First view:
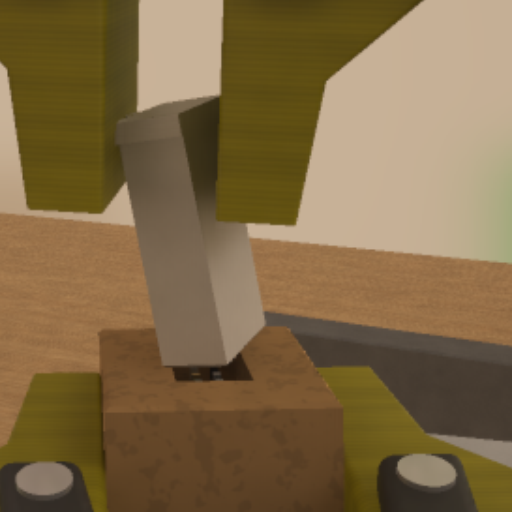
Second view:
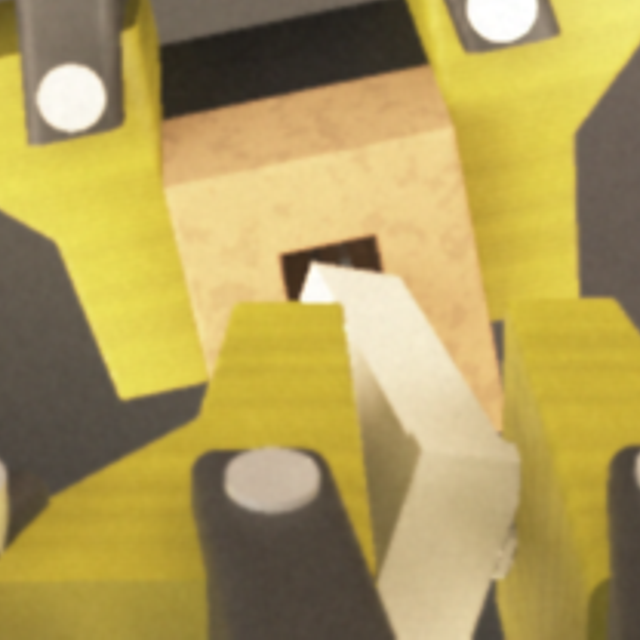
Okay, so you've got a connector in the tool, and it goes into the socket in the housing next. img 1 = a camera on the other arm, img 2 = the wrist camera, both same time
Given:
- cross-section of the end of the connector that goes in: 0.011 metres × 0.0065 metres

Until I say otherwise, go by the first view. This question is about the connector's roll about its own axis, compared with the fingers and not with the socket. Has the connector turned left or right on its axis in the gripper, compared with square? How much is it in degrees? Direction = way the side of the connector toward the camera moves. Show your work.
Across its tip, its midline runs from (185,348) to (247,346)
Square in the fingers, that would run from (183,352) to (249,343)
So it's rolled about 17° left
=> Left, 17°
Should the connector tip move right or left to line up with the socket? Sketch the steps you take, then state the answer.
Tip at (216,347), socket at (207,361)
Gap along the axis ≈ 1.0 mm
Pushed straight in, it lands at (216,358)
Its miss has a component of 9.0 px right
Scale that way ≈ 10.49 px/mm
Offset = 9.0 / 10.49 = 0.9 mm
=> Left
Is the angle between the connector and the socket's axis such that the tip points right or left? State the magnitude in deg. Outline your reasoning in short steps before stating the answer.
Tip at (216,347)
20 mm back along its center line: (176,144)
If it were straight, that would be at (214,140)
The difference has a component of 37.5 px left
At about 10.52 px/mm, that's 37.5 / 10.52 = 3.6 mm
Its rear end leans asin(3.6 / 20) = 10° that way, so its tip points right
=> Right, 10°
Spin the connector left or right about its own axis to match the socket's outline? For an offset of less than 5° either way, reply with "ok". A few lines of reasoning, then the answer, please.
Across its tip, its midline runs from (185,348) to (247,346)
Matched to the socket, that would run from (183,354) to (249,341)
So it's rolled about 28° left
=> Right
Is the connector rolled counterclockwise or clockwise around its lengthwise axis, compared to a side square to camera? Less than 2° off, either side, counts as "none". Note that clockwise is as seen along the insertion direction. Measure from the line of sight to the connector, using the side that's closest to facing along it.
Clockwise
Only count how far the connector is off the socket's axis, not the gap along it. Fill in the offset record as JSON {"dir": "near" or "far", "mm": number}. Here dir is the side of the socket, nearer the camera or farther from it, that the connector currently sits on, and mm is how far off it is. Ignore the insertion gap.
{"dir": "far", "mm": 1.1}
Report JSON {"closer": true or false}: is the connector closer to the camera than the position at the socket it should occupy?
{"closer": false}
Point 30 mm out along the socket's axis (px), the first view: (204,47)
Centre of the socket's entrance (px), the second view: (341,315)
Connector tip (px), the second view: (332,338)
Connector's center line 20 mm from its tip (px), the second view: (425,513)
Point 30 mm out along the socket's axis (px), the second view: (401,616)
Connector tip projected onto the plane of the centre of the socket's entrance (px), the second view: (330,330)
